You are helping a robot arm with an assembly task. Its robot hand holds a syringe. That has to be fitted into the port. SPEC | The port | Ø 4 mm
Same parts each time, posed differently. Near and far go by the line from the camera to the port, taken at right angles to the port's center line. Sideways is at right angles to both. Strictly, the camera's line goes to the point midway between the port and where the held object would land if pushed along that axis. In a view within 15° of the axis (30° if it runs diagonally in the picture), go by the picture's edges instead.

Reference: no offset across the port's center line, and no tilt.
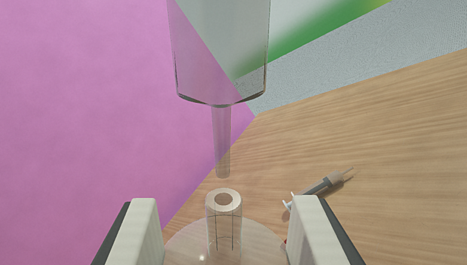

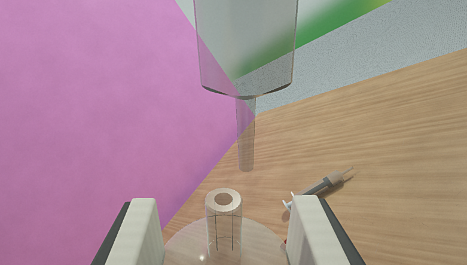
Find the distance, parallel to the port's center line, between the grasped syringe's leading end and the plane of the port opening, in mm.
8 mm

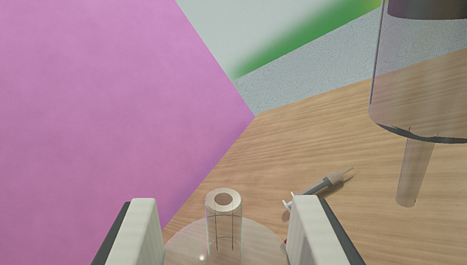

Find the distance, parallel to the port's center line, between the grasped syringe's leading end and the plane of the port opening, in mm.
4 mm

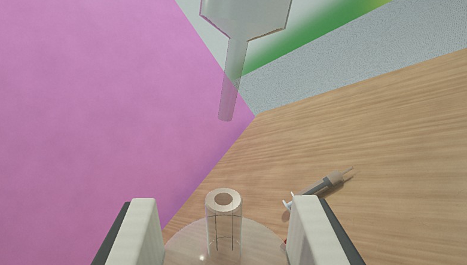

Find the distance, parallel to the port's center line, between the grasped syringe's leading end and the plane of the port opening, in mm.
17 mm

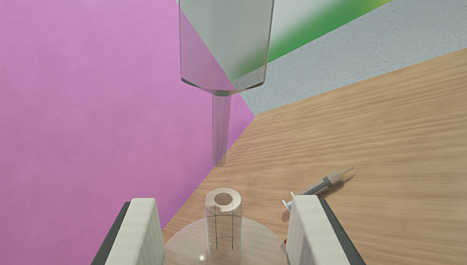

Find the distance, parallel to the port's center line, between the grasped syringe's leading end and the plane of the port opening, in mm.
8 mm

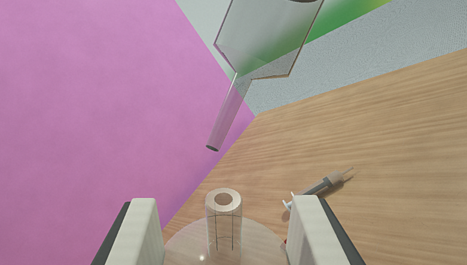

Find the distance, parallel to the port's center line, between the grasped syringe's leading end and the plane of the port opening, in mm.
12 mm

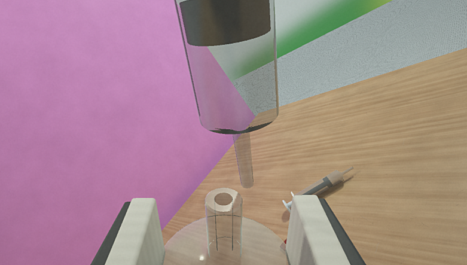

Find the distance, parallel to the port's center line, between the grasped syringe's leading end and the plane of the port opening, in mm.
1 mm
